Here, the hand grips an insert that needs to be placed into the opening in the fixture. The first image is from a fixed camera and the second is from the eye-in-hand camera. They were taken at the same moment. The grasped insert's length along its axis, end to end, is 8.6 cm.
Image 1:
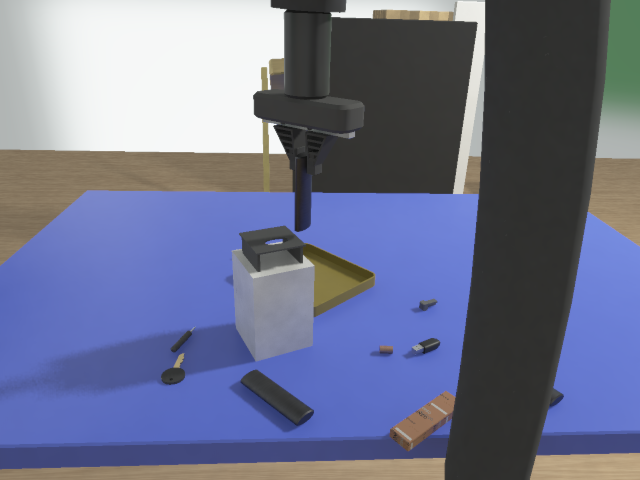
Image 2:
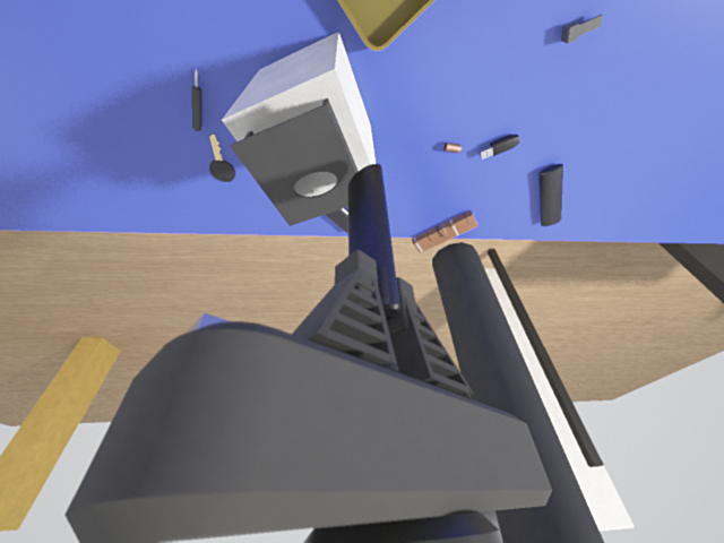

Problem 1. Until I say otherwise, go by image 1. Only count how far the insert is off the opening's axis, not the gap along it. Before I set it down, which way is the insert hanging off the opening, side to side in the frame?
Right
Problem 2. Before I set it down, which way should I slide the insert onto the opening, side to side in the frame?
Left
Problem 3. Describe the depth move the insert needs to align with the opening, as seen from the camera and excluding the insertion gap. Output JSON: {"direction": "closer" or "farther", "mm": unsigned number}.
{"direction": "closer", "mm": 12}
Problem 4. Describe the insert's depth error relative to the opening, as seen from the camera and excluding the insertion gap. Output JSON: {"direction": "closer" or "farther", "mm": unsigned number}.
{"direction": "farther", "mm": 12}
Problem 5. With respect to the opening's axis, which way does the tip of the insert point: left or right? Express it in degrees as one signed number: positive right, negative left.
0
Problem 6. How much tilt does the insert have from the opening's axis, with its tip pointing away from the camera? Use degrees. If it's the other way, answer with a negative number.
6
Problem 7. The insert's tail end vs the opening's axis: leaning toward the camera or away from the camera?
Toward
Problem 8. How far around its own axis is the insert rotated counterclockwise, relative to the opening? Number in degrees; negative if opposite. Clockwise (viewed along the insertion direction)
25
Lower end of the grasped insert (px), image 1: [302, 228]
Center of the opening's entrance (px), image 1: [276, 240]
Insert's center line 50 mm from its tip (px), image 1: [303, 186]
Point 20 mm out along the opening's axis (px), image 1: [276, 223]
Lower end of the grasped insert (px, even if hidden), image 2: [364, 177]
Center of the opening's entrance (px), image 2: [315, 185]
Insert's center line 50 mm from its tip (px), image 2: [368, 246]
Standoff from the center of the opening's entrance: 10 mm
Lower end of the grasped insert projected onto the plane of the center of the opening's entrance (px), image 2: [363, 168]
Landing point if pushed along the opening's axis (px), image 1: [302, 236]
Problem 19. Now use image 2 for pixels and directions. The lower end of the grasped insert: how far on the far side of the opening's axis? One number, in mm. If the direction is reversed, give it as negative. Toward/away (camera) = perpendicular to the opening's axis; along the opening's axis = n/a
-13
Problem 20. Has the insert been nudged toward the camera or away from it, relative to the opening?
Toward it
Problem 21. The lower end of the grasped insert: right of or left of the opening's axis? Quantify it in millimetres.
Right, 28 mm
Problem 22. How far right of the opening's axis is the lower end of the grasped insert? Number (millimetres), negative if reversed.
28
